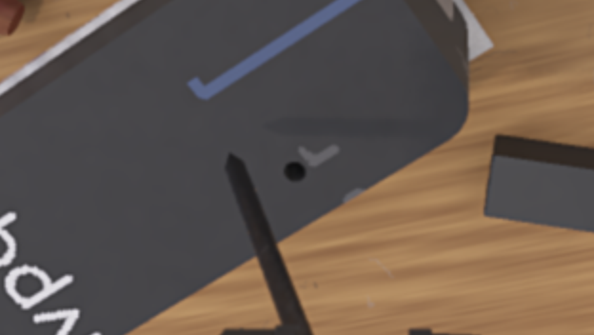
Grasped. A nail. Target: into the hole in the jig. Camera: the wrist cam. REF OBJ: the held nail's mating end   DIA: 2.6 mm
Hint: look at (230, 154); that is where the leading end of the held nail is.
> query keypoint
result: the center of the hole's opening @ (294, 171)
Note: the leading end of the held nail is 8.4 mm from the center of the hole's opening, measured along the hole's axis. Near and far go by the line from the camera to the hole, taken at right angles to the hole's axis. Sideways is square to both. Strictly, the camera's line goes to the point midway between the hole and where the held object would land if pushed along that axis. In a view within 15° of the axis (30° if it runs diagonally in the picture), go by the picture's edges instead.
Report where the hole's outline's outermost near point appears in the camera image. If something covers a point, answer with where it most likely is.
(298, 162)
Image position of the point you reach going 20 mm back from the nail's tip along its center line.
(258, 229)
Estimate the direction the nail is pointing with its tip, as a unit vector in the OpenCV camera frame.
[-0.33, -0.40, 0.86]
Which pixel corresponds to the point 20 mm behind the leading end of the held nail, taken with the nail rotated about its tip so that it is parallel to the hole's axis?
(195, 228)
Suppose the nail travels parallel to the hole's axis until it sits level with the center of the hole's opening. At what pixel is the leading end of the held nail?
(242, 128)
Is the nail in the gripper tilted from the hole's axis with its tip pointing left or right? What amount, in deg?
19 degrees left
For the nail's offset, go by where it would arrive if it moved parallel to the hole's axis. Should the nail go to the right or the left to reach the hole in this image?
The right
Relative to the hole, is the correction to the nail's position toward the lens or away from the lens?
Away from the lens
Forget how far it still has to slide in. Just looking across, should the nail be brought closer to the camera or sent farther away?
farther away
